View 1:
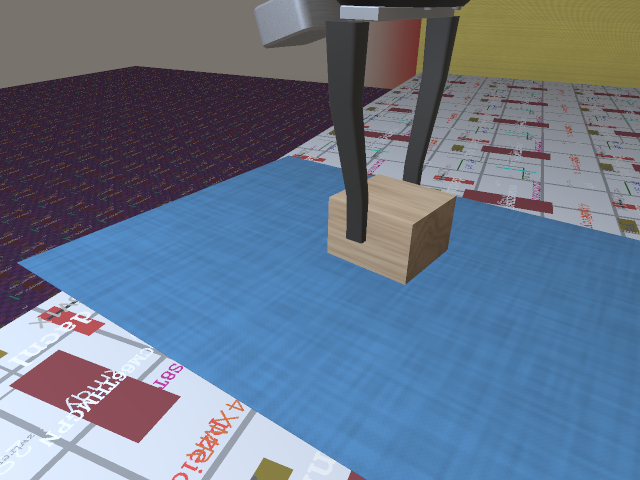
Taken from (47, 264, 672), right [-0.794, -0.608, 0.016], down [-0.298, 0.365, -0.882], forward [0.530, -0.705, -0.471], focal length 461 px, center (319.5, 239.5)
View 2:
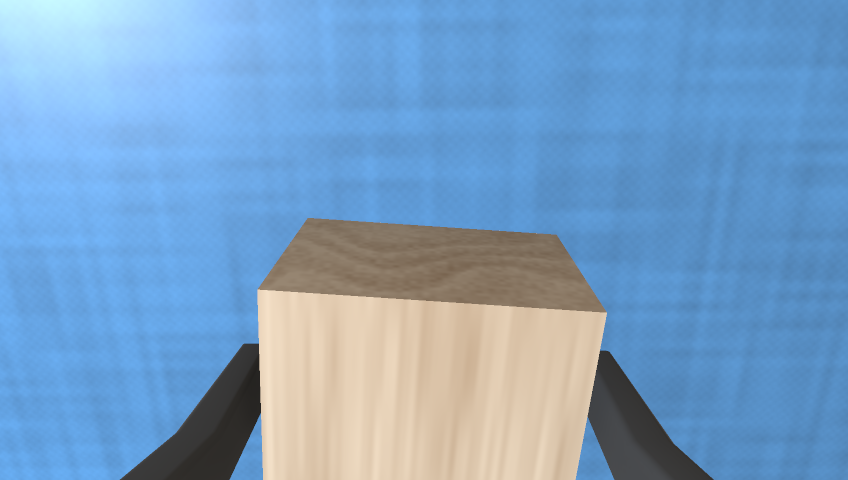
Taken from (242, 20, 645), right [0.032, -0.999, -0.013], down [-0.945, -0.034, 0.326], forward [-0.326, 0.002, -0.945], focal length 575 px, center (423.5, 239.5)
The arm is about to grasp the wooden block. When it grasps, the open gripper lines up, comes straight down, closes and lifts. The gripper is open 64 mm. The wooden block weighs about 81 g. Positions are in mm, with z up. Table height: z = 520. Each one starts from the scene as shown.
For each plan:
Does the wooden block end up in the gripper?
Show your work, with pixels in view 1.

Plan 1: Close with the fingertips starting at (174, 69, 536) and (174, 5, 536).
Open fingertips: (346, 258) and (399, 221)
Their height above the table: 16 mm
Way in: a finger hits the wooden block at (396, 186).
Answer: No

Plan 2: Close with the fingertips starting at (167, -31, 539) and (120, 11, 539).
Open fingertips: (432, 204) and (474, 246)
Their height above the table: 19 mm
Way in: clear.
The fingers overlap it by 21 mm from their tips.
They only catch its edge, so the first finger pushes it aside.
Answer: No

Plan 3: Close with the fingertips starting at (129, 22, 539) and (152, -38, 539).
Open fingertips: (453, 247) and (456, 206)
Their height above the table: 19 mm
Way in: clear.
The fingers overlap it by 21 mm from their tips.
They meet a corner or a slope.
That's too steep for friction to hold.
Answer: No

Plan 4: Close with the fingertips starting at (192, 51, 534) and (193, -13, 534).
Open fingertips: (339, 241) and (389, 208)
Their height above the table: 14 mm
Way in: clear.
The fingers overlap it by 26 mm from their tips.
Width at the pads: 56 mm
Once gripped, the pads press on it head-on.
Weight: about 81 g
Center of mass: (390, 224), 19 mm horizontally from the middle of where it's gripped
The pads can hold that.
Answer: Yes

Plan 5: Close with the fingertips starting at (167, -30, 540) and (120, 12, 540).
Open fingertips: (432, 202) and (474, 244)
Their height above the table: 20 mm
Way in: clear.
The fingers overlap it by 20 mm from their tips.
They only catch its edge, so the first finger pushes it aside.
Answer: No

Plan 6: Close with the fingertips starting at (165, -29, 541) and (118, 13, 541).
Open fingertips: (434, 203) and (477, 245)
Their height above the table: 21 mm
Way in: clear.
The fingers overlap it by 19 mm from their tips.
They meet a corner or a slope.
That's too steep for friction to hold.
Answer: No

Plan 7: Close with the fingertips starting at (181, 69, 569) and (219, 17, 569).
Open fingertips: (339, 203) and (336, 165)
Their height above the table: 49 mm
Way in: clear.
Between the pads: nothing. They close 9 mm short of it.
Answer: No

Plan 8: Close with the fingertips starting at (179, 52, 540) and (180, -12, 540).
Open fingertips: (356, 238) and (404, 205)
Their height above the table: 20 mm
Way in: clear.
The fingers overlap it by 20 mm from their tips.
Width at the pads: 56 mm
Once gripped, the pads press on it head-on.
Weight: about 81 g
Center of mass: (390, 224), 7 mm horizontally from the middle of where it's gripped
The pads can hold that.
Answer: Yes
